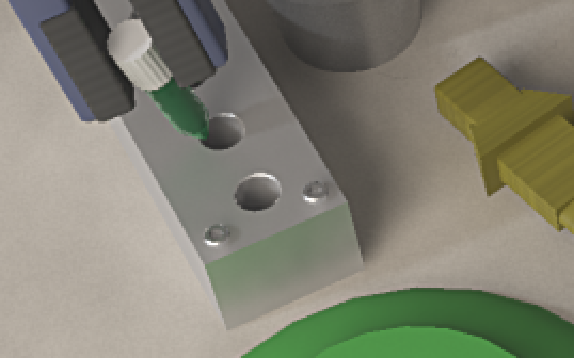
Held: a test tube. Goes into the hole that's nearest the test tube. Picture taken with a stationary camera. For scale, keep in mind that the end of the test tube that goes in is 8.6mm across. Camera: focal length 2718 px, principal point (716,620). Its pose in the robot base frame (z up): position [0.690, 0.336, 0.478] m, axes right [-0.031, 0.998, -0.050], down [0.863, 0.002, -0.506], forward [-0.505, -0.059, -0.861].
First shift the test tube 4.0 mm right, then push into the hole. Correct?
No. Swing the test tube's tail end 12 deg right and 7 deg farther from the camera, pivoting on its tip. Then make that move, and guide it straight in.

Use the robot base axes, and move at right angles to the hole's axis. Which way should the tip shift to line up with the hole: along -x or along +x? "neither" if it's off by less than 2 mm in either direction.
neither

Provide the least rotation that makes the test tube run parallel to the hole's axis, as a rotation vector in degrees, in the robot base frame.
[-9, -11, 0]

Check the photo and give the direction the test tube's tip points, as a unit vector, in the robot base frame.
[-0.19, 0.16, -0.97]

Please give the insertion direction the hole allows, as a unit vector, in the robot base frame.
[0.00, 0.00, -1.00]

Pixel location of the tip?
(204,135)

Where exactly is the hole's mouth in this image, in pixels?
(221,131)

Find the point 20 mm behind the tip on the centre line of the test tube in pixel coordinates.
(170,91)

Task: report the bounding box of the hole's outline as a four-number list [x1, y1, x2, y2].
[199, 114, 243, 148]

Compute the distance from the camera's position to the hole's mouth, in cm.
65.2 cm

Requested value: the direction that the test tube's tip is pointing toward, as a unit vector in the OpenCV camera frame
[0.21, 0.33, 0.92]

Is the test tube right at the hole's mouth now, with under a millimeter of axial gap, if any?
yes

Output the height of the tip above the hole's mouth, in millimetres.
0.4

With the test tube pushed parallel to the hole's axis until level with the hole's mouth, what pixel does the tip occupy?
(204,136)

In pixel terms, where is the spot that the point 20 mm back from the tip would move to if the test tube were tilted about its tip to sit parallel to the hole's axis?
(185,77)
